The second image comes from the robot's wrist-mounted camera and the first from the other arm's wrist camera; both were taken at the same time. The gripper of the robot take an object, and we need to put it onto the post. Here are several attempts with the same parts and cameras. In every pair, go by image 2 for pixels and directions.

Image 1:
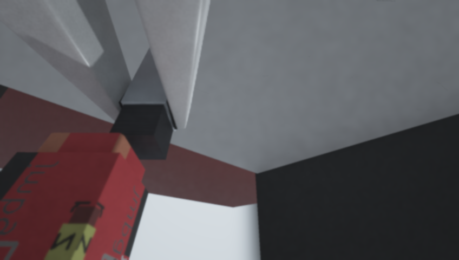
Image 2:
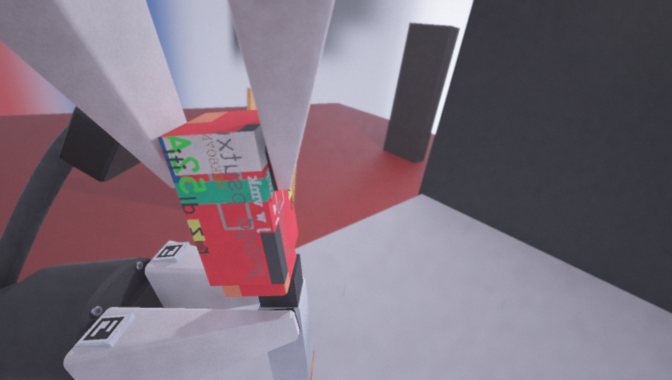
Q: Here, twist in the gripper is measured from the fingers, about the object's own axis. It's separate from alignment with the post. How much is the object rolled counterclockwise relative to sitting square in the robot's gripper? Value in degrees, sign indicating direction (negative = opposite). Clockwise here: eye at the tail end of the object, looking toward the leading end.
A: 0

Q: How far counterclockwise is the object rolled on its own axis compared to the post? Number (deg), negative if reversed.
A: 0

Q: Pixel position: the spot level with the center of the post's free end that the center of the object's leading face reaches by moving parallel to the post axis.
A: (264, 283)

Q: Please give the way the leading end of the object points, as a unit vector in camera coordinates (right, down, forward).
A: [0.07, 0.89, 0.45]

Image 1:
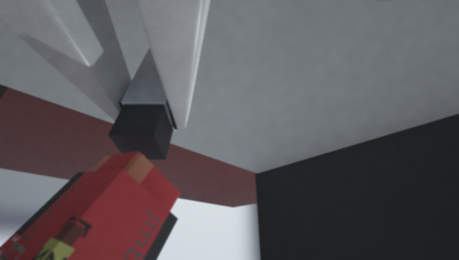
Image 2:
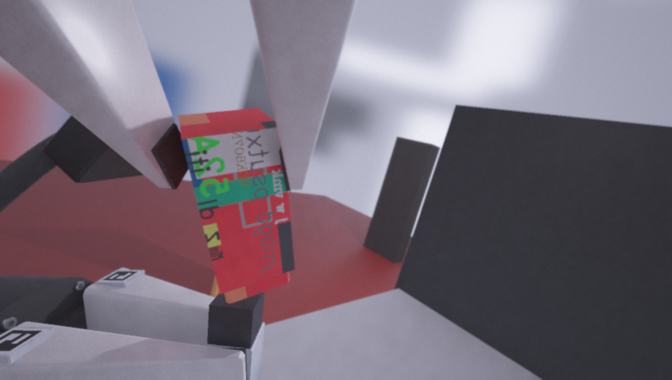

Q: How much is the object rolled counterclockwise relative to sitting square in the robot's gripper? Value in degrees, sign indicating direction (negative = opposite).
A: 29

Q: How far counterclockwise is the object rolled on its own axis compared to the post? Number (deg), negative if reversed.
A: 29

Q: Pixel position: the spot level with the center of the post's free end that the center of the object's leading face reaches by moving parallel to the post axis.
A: (251, 294)

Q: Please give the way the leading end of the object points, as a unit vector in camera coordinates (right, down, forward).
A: [0.00, 0.89, 0.46]
